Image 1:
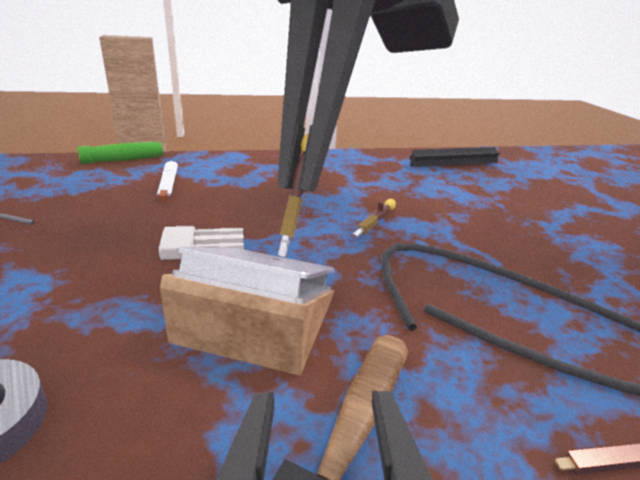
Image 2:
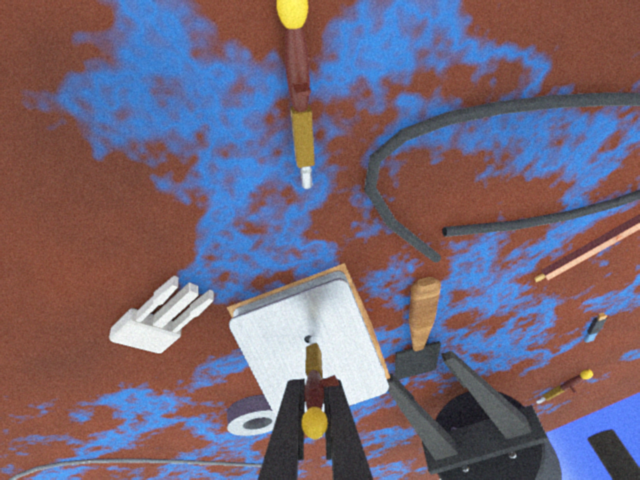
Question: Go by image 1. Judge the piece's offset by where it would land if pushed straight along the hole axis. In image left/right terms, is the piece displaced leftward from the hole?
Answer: No

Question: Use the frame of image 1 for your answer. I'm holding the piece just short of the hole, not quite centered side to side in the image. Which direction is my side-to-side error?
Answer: Rightward.

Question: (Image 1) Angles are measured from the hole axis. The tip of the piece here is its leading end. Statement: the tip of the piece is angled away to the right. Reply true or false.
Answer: false

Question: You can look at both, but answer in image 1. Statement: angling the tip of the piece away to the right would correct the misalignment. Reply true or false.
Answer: true

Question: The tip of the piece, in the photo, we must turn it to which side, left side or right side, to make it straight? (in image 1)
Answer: right

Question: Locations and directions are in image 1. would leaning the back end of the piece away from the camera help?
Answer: no

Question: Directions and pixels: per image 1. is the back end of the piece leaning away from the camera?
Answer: yes
